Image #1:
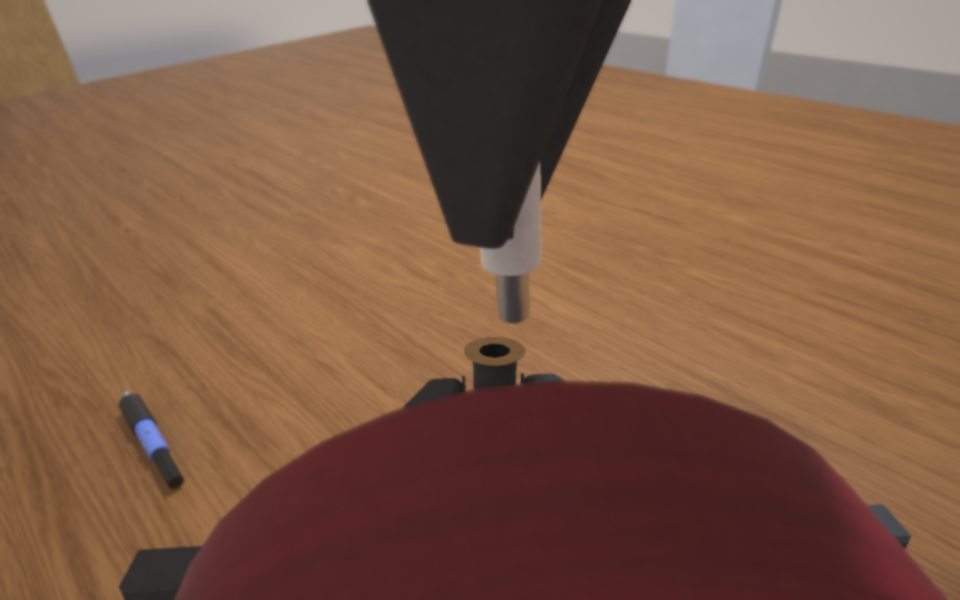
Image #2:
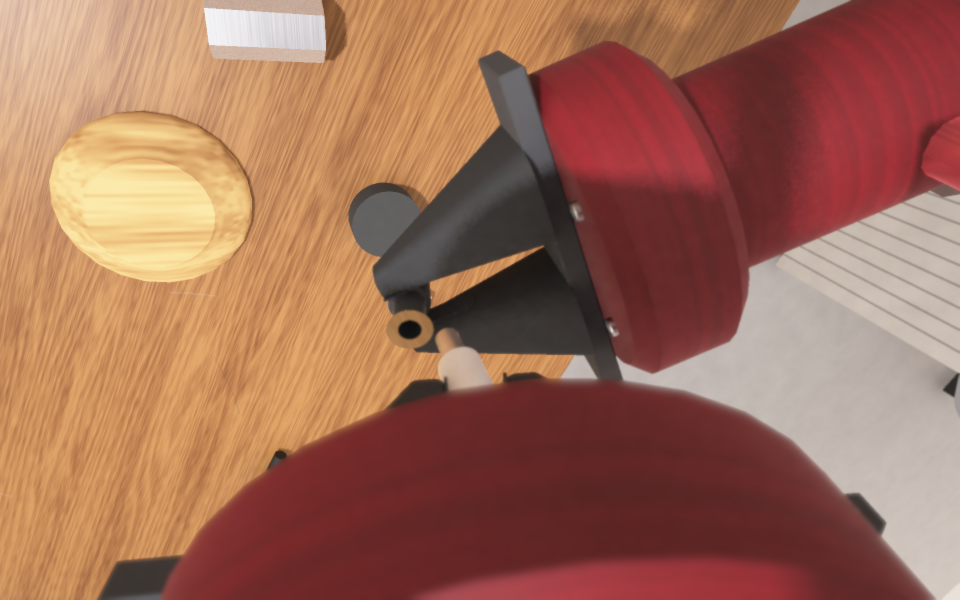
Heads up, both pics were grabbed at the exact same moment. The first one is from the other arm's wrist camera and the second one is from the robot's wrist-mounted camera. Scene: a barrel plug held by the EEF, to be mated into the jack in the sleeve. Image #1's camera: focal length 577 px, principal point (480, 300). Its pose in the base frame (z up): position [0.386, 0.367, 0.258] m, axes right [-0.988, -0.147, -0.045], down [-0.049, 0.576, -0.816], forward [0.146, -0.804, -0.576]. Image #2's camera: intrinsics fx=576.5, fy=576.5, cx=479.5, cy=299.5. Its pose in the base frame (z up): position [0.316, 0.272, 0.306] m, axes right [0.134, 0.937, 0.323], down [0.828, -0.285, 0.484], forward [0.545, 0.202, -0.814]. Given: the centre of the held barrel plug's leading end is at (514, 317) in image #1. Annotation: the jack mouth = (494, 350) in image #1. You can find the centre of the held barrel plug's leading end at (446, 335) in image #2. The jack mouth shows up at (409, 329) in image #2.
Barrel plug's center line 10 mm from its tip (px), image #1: (511, 265)
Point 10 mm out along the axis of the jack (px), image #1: (494, 302)
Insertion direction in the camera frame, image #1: [0.01, 0.92, 0.39]
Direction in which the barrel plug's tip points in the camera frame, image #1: [0.07, 0.83, 0.55]
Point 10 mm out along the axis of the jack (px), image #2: (410, 354)
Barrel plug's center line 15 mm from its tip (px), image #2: (464, 376)
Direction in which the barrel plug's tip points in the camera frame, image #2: [-0.30, -0.52, 0.80]
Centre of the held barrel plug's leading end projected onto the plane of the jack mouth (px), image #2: (443, 308)
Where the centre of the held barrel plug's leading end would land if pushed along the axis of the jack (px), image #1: (513, 376)

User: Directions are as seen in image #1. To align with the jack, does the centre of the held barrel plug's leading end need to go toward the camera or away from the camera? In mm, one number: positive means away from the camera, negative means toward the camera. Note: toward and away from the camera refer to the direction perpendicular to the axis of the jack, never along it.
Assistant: +10

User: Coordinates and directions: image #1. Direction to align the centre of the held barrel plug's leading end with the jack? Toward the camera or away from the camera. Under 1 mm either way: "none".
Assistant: Away

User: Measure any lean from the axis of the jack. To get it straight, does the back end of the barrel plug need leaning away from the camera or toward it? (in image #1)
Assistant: Away from the camera

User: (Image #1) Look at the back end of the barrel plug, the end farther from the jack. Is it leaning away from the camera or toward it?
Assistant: Toward it
